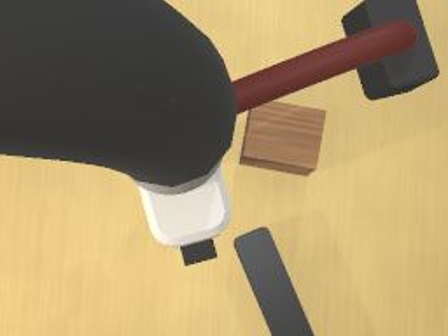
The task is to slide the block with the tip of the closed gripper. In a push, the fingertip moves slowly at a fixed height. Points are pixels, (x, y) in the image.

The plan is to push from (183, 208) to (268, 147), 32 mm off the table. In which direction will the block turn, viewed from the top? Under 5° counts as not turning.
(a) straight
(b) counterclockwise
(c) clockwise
c
